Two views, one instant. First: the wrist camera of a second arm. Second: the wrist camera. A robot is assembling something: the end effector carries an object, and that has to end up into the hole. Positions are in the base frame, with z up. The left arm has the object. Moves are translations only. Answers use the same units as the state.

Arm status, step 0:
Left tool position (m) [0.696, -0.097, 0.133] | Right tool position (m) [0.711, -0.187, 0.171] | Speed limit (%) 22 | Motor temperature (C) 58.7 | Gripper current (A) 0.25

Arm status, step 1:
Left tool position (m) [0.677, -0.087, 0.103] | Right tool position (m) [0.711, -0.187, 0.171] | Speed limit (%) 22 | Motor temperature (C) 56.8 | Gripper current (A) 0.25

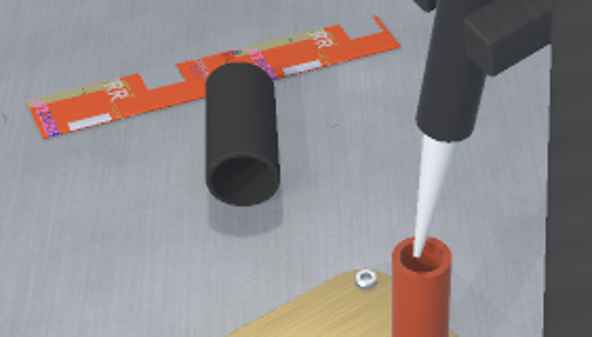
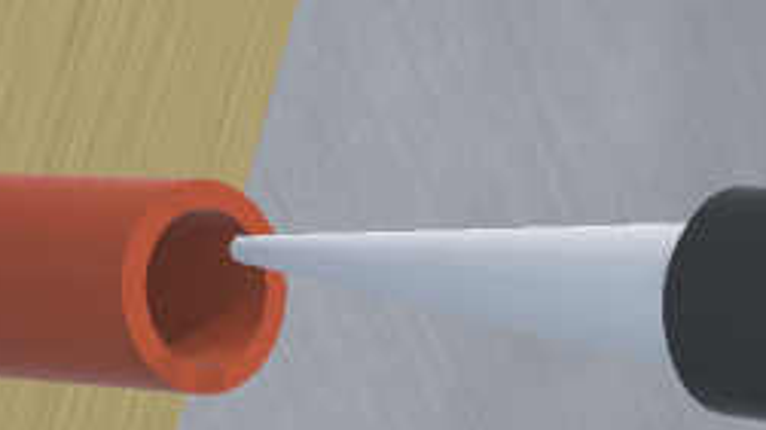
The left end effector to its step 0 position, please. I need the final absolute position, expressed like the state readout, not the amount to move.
[0.696, -0.097, 0.133]
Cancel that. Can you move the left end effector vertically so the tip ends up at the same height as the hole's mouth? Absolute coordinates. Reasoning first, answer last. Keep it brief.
Now at [0.677, -0.087, 0.103]
Move by [0.000, 0.000, -0.002]
x: 0.677 + 0.000 = 0.677
y: -0.087 + 0.000 = -0.087
z: 0.103 - 0.002 = 0.101
Answer: [0.677, -0.087, 0.101]
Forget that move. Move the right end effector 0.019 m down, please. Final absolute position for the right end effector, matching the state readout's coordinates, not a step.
[0.711, -0.187, 0.152]
